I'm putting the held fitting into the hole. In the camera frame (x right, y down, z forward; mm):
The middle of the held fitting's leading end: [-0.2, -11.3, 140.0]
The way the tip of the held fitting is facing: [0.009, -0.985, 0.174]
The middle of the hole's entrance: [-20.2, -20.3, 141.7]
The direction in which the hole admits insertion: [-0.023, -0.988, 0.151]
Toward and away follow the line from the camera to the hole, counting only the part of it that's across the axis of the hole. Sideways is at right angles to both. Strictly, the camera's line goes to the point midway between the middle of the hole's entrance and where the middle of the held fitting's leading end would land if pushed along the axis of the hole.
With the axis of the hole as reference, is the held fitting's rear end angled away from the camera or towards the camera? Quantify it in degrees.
1° towards

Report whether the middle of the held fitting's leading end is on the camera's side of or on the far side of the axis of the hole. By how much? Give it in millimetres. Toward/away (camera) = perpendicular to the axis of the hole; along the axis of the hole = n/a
1.6 mm to the camera's side

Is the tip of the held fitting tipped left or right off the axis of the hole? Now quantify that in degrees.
2° right

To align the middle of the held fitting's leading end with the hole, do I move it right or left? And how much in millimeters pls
19.7 mm left
